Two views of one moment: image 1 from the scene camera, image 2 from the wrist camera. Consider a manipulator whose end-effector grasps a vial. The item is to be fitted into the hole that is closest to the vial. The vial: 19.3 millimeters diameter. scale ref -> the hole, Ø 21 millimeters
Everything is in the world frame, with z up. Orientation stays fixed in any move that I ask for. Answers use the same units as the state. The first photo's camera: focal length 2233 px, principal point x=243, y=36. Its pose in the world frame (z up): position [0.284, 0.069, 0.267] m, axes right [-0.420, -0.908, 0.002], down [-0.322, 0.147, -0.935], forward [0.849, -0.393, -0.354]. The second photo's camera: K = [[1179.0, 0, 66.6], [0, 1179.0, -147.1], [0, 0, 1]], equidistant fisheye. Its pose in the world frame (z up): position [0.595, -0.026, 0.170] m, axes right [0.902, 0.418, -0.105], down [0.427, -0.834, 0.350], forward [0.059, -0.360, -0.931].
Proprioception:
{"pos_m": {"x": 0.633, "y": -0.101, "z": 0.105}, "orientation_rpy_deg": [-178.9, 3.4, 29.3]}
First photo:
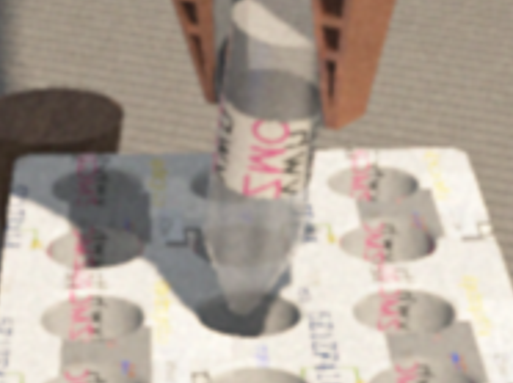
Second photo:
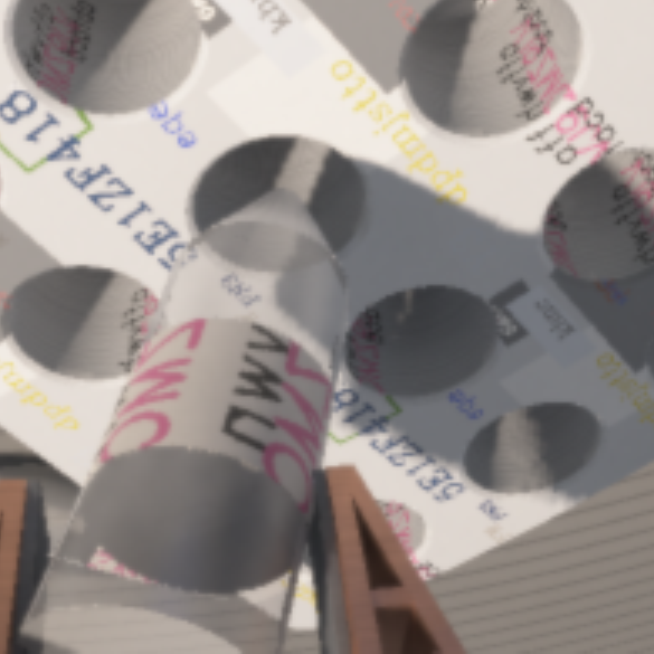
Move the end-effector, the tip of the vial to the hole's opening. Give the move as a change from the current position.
{"x": 0.001, "y": -0.002, "z": -0.002}
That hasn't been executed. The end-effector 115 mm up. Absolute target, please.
{"x": 0.633, "y": -0.101, "z": 0.220}
